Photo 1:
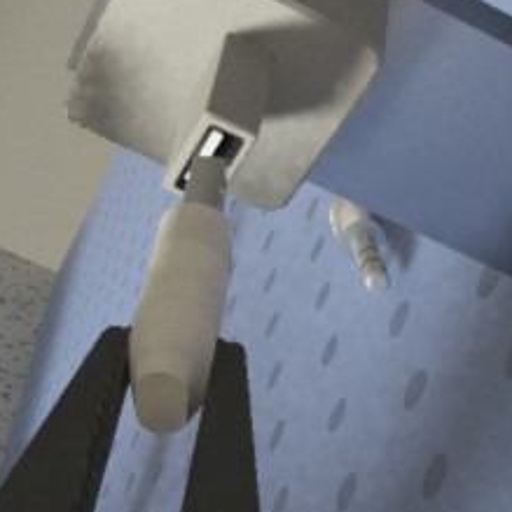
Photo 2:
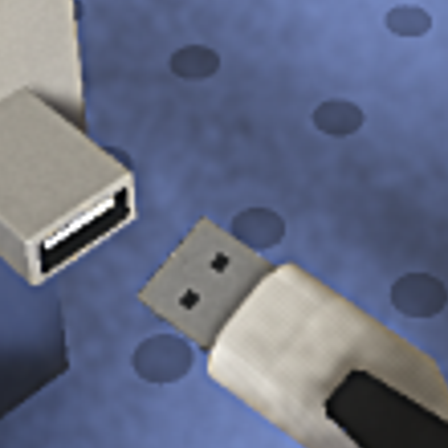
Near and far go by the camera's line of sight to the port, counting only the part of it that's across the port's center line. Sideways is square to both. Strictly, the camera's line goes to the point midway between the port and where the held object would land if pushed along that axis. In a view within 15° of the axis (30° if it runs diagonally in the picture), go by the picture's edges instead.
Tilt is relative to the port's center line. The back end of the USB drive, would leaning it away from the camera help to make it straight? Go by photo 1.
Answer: Yes

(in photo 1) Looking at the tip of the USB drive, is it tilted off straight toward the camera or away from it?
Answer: Away

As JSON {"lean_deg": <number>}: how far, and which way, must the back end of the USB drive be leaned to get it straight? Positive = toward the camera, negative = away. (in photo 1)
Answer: {"lean_deg": -4}

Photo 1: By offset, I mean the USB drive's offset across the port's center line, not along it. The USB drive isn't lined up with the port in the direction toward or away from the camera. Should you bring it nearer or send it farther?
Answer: Farther

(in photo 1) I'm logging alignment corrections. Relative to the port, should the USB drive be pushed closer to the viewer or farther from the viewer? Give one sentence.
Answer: It should be pushed farther from the viewer.

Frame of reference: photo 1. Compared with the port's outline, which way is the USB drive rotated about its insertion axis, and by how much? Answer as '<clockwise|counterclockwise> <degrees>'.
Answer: counterclockwise 22

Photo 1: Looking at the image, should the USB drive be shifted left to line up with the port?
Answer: Yes
